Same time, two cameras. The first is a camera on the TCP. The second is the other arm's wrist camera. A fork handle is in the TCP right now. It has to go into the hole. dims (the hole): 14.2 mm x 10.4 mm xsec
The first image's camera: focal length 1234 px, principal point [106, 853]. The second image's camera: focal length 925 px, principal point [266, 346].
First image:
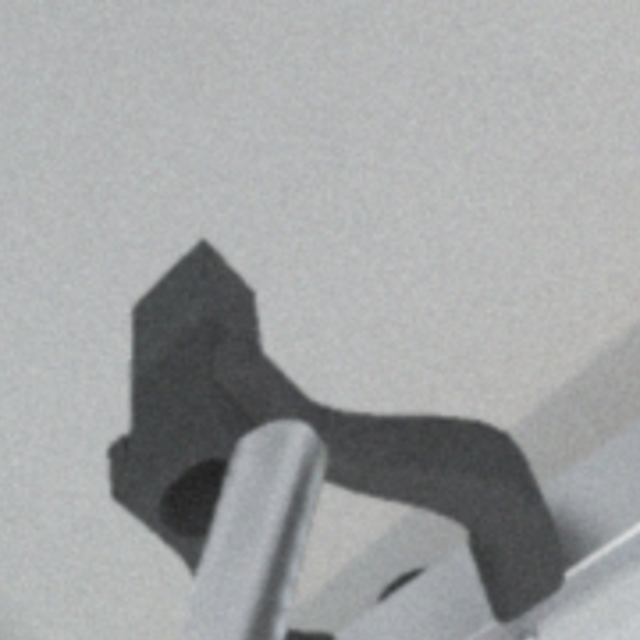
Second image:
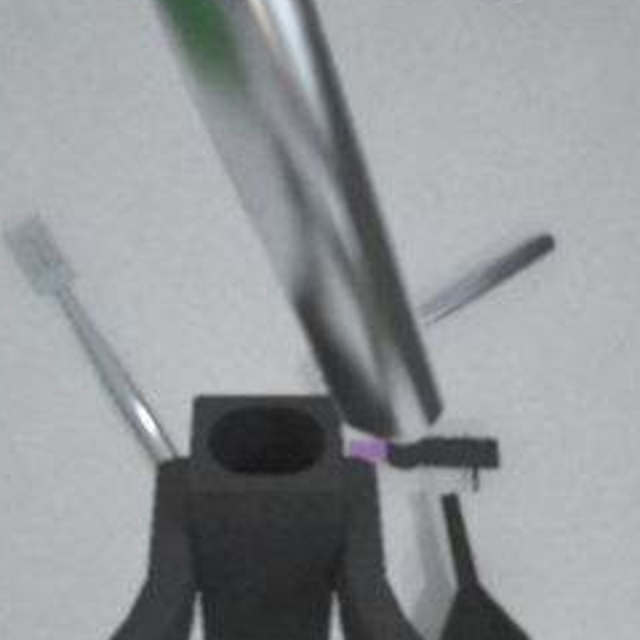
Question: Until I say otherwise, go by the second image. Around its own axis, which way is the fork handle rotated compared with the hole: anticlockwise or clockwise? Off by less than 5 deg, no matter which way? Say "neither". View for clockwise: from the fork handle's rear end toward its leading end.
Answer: Clockwise
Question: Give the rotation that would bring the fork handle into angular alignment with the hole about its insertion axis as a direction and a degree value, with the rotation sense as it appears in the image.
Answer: anticlockwise 27.0 deg
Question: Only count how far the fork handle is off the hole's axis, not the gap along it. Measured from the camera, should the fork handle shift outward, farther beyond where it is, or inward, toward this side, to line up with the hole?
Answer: Inward
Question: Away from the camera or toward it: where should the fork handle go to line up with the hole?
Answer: Toward it
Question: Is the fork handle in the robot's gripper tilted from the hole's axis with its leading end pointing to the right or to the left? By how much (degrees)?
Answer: 19.6 deg right
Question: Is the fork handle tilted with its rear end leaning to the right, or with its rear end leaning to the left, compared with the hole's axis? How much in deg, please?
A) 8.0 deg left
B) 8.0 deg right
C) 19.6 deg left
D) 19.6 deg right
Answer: C
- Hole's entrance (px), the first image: [203, 499]
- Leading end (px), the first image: [286, 437]
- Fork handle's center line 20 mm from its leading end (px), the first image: [256, 544]
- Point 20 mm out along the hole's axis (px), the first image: [208, 580]
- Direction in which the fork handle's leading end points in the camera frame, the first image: [0.26, -0.85, 0.46]
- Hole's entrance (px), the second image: [266, 440]
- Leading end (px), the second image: [398, 422]
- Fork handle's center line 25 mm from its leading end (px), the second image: [338, 271]
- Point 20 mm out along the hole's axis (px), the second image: [266, 319]
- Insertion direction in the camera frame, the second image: [0.00, 0.70, 0.72]
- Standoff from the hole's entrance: 3 mm
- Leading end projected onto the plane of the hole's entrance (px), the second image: [396, 437]
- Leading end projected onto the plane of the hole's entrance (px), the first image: [284, 427]
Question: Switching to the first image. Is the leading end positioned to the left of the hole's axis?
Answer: No
